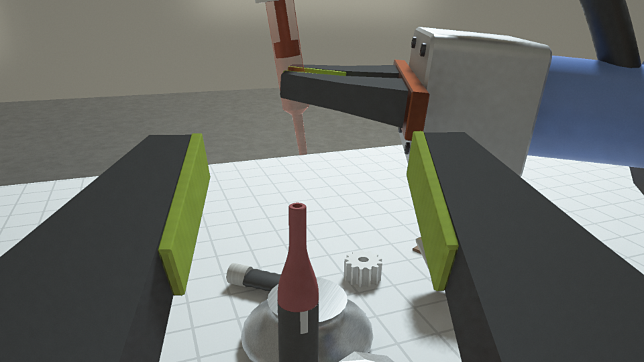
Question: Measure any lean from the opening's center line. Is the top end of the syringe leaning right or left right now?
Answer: Left
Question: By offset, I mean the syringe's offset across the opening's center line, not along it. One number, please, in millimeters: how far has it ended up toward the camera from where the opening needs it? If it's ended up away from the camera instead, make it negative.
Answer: +1.9 mm
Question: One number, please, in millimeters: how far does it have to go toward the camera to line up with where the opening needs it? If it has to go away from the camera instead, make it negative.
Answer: -1.9 mm
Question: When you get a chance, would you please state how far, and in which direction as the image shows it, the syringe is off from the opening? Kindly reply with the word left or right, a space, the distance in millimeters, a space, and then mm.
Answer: right 2.9 mm
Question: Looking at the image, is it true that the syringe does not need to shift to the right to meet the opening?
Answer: Yes
